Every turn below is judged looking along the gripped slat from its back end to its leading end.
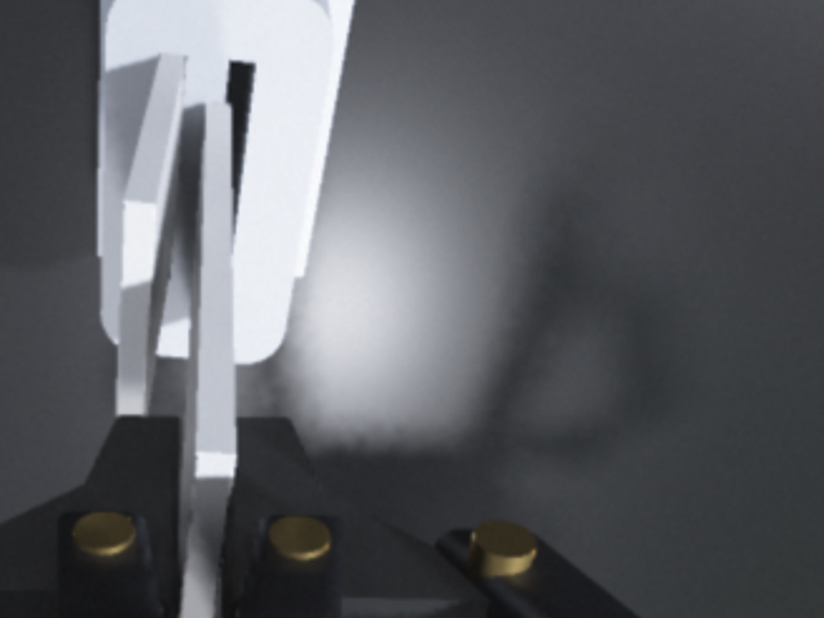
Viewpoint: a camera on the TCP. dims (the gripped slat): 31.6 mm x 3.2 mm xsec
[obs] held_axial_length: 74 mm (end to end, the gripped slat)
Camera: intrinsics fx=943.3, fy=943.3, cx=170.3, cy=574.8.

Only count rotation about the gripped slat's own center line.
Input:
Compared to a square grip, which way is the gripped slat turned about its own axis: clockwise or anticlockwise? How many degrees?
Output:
Clockwise, 4°

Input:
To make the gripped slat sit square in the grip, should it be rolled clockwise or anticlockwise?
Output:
Anticlockwise

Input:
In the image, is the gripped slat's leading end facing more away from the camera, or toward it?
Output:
Away
